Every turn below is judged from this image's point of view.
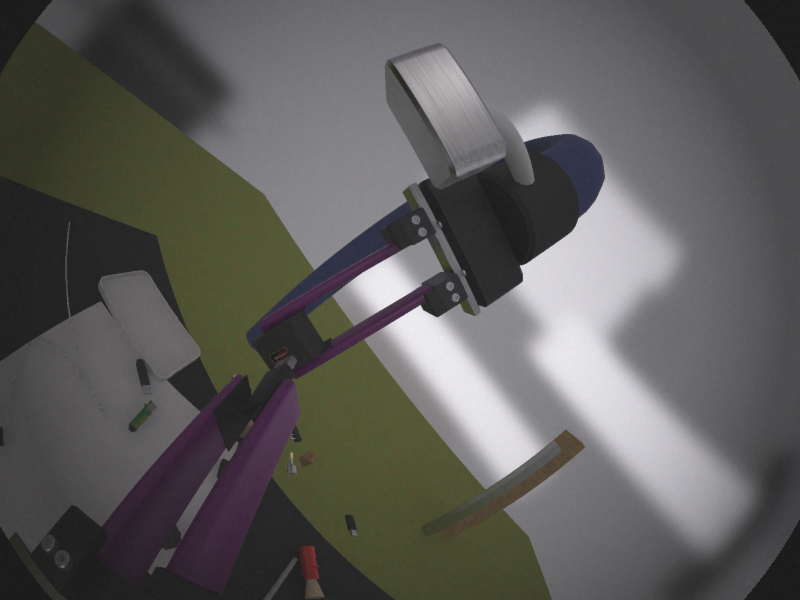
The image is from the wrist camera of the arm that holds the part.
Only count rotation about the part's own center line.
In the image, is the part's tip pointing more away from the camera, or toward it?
Away
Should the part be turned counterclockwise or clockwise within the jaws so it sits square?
Clockwise
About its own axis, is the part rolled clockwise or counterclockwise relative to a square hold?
Counterclockwise
